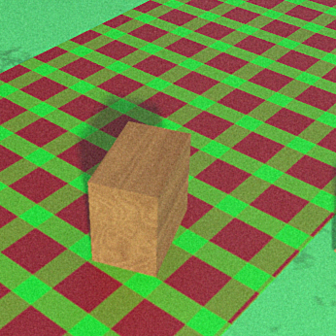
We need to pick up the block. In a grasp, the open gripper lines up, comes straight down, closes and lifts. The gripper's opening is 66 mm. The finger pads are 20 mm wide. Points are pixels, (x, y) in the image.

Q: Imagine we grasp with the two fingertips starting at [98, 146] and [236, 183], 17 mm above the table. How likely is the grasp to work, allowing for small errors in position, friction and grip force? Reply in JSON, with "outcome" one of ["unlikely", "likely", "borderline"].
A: {"outcome": "borderline"}
